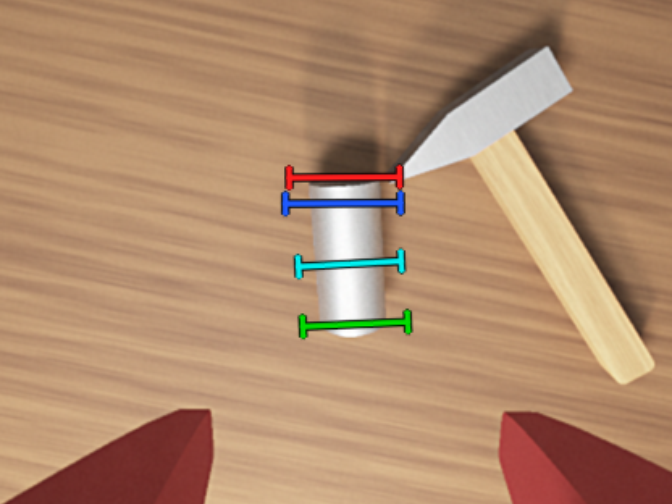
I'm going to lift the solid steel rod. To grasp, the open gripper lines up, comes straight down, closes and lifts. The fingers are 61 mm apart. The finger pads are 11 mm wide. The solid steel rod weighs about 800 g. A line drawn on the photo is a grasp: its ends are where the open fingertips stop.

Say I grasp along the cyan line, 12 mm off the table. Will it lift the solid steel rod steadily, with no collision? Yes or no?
Yes
